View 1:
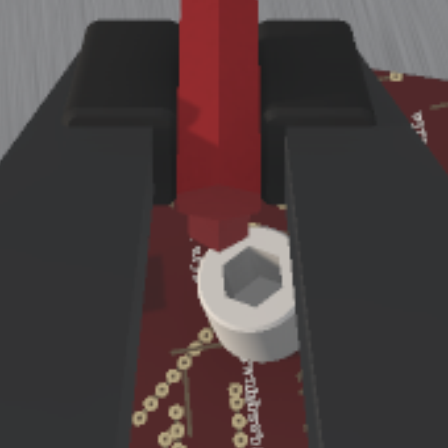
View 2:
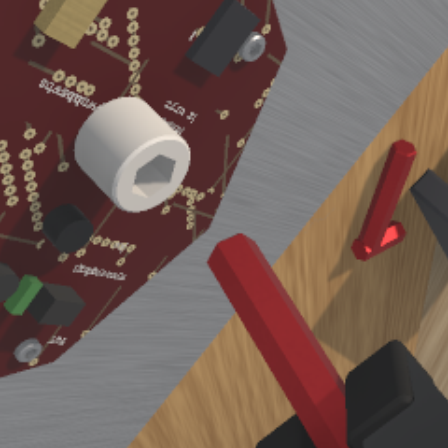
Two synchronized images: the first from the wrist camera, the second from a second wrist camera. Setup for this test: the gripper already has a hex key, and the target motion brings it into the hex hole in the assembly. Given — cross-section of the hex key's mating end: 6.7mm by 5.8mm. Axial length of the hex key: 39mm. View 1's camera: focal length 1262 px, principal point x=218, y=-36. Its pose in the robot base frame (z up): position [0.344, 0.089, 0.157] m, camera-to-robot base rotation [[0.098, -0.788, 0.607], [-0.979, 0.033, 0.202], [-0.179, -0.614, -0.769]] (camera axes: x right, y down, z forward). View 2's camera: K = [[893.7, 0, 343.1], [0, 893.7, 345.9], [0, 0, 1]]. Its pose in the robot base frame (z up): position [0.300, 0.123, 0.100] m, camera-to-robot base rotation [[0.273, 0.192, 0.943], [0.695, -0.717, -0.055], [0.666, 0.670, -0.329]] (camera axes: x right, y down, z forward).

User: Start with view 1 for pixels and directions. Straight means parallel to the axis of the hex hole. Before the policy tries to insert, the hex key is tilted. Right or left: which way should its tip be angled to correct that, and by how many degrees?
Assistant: Right, 7.8 degrees
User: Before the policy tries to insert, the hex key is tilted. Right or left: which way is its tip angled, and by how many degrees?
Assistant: Left, 7.8 degrees
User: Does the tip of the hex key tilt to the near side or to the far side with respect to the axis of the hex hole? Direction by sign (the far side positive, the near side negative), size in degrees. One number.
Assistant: 8.9
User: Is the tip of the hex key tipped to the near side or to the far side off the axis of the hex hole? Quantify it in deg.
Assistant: 8.9° to the far side
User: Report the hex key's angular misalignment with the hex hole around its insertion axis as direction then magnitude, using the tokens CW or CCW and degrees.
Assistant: CW 6.0
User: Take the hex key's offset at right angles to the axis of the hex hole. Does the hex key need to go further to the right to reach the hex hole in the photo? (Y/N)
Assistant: Y
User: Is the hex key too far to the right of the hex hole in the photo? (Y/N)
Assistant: N
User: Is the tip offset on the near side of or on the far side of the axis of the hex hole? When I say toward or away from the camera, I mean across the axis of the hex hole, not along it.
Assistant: near side
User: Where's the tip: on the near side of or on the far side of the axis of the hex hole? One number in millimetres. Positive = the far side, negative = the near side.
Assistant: -1.4
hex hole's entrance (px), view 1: x=252, y=276
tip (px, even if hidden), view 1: x=218, y=222
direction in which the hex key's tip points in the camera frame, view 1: [0.00, 0.54, 0.84]
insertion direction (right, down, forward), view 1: [0.18, 0.61, 0.77]
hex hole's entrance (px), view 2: x=154, y=176
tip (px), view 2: x=229, y=249
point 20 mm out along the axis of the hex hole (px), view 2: x=248, y=272
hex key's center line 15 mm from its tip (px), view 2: x=286, y=341
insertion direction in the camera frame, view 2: [-0.67, -0.67, 0.33]
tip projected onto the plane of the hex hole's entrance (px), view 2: x=150, y=168
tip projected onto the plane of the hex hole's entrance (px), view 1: x=246, y=291
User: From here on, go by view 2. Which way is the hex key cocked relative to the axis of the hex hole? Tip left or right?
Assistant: right
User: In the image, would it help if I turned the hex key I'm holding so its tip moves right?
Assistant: No
